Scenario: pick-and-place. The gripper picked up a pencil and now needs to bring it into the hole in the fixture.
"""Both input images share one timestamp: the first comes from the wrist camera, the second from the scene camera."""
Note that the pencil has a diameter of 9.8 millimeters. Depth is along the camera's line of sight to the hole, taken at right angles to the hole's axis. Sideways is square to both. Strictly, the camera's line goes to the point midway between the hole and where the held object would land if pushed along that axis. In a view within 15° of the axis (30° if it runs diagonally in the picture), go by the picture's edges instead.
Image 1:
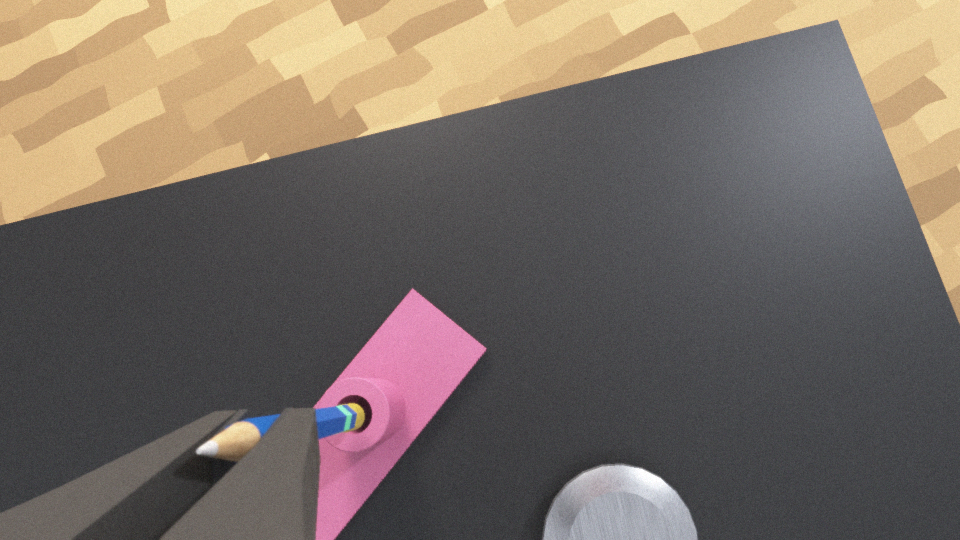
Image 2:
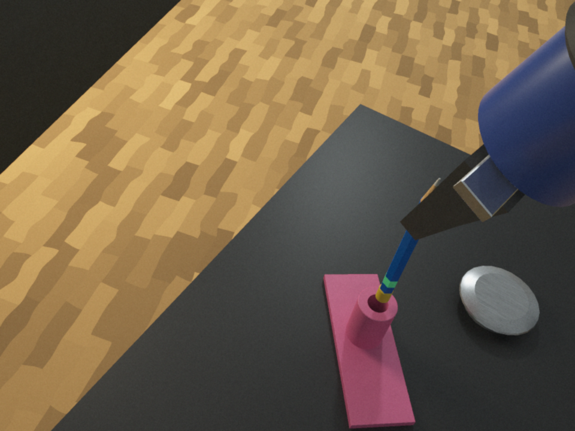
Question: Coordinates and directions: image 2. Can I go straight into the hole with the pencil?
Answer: Yes. It's lined up and straight, so push it straight in.
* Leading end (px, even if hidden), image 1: (352, 416)
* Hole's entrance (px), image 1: (353, 414)
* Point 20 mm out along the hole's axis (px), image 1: (339, 417)
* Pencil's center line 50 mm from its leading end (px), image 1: (309, 426)
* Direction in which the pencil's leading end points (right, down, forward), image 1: [0.04, 0.18, 0.98]
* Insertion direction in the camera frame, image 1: [0.04, 0.18, 0.98]
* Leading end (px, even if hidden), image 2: (382, 297)
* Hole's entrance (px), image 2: (378, 303)
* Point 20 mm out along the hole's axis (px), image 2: (385, 287)
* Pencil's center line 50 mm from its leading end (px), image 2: (403, 253)
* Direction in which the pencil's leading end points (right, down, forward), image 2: [-0.13, 0.66, 0.74]
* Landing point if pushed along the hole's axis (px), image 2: (379, 302)
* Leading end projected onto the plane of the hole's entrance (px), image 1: (356, 415)

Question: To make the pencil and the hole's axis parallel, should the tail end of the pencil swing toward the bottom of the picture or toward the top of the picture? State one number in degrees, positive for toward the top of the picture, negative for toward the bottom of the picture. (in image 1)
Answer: 0.0

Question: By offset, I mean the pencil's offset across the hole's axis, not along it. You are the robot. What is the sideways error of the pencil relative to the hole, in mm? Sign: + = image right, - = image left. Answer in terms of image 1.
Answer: +1 mm

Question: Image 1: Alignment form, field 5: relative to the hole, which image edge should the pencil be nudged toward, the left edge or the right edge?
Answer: Left edge
